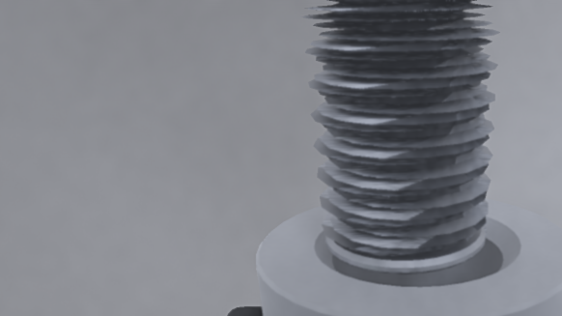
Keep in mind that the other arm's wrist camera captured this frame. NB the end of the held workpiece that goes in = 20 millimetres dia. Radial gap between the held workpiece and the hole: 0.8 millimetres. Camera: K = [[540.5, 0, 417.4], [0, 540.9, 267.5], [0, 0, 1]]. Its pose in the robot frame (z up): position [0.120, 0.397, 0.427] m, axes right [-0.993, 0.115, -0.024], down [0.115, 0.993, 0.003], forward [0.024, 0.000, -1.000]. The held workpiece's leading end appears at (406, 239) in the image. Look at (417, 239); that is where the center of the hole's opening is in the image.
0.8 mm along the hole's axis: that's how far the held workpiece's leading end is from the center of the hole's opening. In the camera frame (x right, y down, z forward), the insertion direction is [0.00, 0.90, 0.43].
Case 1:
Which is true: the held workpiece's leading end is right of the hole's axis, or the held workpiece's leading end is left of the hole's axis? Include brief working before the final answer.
Tip at (406, 239), hole at (417, 239)
Gap along the axis ≈ 0.8 mm
Pushed straight in, it lands at (406, 245)
Its miss has a component of 11.6 px left
Scale that way ≈ 8.07 px/mm
Offset = 11.6 / 8.07 = 1.4 mm
Answer: Left

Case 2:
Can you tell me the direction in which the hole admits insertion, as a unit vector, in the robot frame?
[0.11, 0.90, -0.43]

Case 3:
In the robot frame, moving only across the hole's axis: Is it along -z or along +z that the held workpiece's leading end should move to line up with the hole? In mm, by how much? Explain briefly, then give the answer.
Move right ≈ 1.4 mm, along [-0.99, 0.11, -0.03]
Move farther from the camera ≈ 1.7 mm, along [-0.02, -0.43, -0.90]
z: 1.4 × -0.03 + 1.7 × -0.9 = -1.6 mm
Answer: 1.6 mm -z

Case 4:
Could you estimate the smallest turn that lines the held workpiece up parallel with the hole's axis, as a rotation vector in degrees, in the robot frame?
[2, 0, 0]

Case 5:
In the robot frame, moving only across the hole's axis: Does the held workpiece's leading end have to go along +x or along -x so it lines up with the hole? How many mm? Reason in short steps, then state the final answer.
Move right ≈ 1.4 mm, along [-0.99, 0.11, -0.03]
Move farther from the camera ≈ 1.7 mm, along [-0.02, -0.43, -0.90]
x: 1.4 × -0.99 + 1.7 × -0.02 = -1.4 mm
Answer: 1.4 mm -x

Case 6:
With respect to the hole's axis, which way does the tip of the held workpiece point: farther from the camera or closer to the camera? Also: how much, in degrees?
2° farther

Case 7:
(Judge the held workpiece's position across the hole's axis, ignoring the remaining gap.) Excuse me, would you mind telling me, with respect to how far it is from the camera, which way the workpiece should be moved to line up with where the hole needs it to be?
Farther from the camera
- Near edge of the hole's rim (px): (418, 278)
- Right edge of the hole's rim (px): (503, 239)
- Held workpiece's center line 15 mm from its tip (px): (403, 113)
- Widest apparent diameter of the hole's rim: 173 px
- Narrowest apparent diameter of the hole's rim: 67 px
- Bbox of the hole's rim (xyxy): [330, 210, 504, 278]
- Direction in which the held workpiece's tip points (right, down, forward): [0.01, 0.89, 0.46]
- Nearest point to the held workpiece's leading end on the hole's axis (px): (417, 233)
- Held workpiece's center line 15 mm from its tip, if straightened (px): (404, 112)
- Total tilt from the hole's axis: 2°
